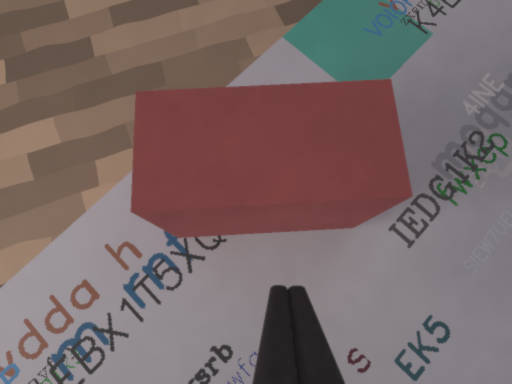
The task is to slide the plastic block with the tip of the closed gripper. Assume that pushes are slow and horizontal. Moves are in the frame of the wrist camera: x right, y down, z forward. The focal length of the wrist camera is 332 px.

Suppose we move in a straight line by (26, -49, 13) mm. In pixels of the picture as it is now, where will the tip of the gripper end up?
(356, 152)

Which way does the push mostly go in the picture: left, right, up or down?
up

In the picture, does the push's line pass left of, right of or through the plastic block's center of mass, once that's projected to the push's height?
Right of it

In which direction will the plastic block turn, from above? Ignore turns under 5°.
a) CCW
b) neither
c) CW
a
